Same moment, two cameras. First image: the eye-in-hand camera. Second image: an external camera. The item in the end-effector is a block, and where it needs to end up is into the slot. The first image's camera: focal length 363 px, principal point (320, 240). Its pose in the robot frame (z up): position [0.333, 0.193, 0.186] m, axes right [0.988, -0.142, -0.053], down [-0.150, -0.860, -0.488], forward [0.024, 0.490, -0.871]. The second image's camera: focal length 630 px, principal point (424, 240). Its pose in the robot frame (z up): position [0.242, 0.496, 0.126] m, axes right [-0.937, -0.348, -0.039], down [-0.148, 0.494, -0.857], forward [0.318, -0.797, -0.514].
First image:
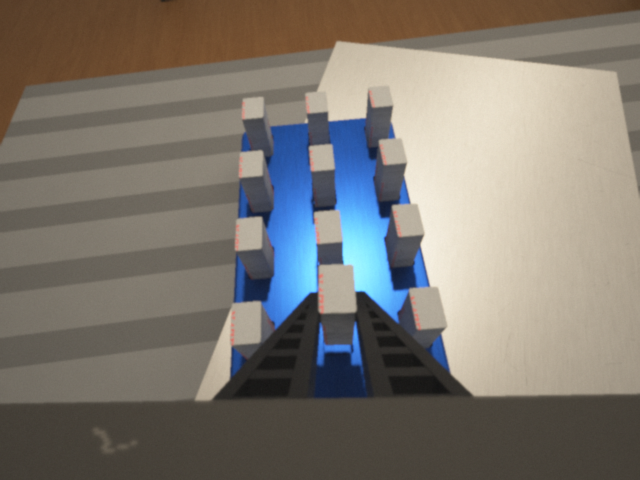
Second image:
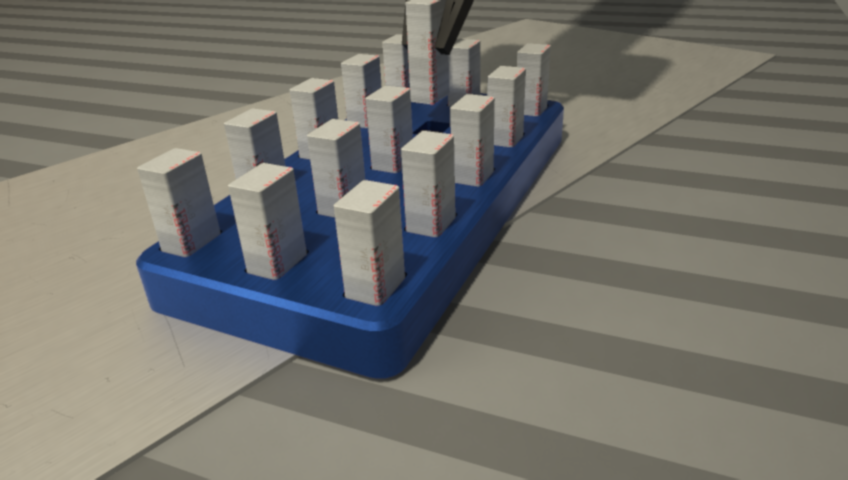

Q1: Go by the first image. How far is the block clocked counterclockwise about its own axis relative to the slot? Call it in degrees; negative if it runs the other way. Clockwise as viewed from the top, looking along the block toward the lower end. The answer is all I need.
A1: -3
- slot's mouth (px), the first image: (337, 334)
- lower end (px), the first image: (338, 325)
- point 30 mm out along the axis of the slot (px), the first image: (336, 314)
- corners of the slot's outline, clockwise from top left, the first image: (321, 316), (349, 314), (354, 354), (324, 356)
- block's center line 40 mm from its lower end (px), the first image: (336, 290)
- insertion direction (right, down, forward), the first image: [0.05, 0.49, 0.87]
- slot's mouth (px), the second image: (432, 128)
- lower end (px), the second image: (430, 97)
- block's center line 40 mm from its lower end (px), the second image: (427, 5)
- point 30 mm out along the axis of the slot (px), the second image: (430, 64)
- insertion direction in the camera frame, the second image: [0.04, 0.86, 0.51]
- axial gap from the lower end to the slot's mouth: 14.8 mm
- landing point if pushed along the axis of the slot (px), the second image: (431, 128)
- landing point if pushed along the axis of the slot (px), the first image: (338, 334)
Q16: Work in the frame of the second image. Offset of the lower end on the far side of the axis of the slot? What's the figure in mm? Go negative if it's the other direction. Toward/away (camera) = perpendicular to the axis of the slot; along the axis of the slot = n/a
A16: 0.0
